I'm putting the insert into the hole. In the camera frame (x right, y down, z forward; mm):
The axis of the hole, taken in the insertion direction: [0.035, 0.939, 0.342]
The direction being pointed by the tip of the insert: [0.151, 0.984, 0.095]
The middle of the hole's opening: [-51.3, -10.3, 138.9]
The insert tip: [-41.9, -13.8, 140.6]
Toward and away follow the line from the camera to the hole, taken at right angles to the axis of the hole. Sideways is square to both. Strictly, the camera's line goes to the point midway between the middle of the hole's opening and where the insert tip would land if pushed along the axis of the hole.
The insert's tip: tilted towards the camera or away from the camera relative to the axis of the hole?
Towards
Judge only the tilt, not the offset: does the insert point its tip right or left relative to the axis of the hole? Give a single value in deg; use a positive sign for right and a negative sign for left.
2
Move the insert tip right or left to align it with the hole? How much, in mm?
Left, 9.9 mm
